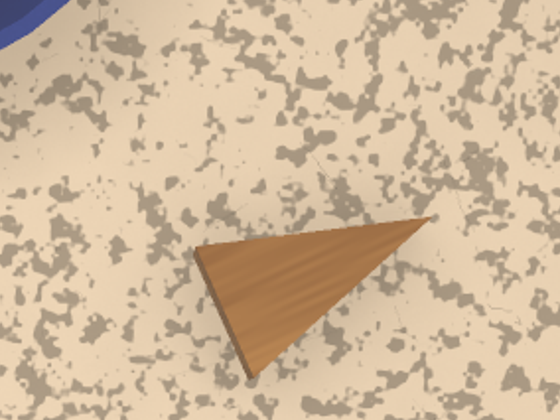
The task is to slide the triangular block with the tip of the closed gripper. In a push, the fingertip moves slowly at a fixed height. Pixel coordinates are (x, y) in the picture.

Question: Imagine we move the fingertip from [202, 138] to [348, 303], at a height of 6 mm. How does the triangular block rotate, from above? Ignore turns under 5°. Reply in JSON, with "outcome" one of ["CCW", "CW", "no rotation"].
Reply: {"outcome": "CW"}
